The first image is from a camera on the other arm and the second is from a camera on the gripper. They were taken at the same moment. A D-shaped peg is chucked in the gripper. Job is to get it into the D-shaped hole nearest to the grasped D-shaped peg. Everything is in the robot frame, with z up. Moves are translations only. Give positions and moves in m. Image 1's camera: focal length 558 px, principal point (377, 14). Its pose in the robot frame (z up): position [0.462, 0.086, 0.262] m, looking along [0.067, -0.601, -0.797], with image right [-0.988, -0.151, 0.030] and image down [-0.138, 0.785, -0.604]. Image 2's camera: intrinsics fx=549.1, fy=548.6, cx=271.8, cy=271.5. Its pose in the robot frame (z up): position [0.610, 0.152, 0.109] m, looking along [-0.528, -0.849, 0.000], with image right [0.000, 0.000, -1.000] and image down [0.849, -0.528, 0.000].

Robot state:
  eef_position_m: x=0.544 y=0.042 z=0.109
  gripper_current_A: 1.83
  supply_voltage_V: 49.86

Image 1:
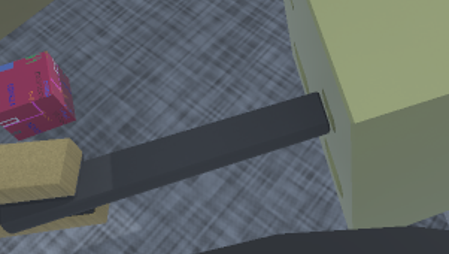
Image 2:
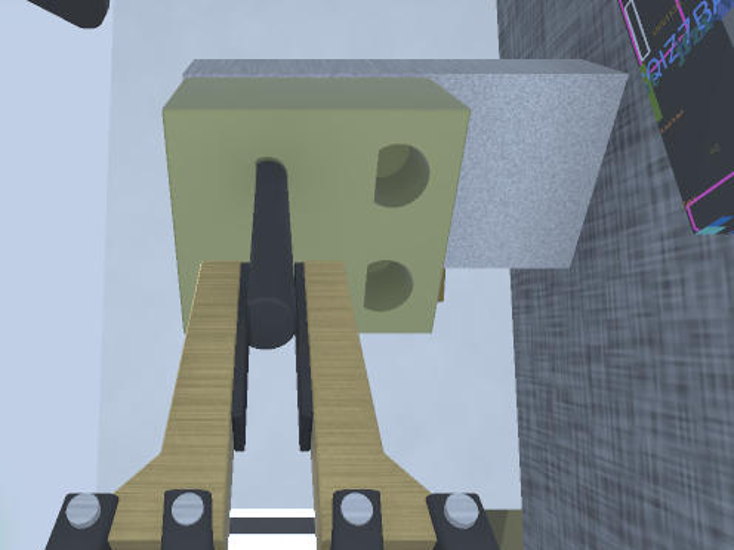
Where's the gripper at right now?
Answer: x=0.544 y=0.042 z=0.109

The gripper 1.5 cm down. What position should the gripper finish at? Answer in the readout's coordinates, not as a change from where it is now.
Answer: x=0.544 y=0.042 z=0.094
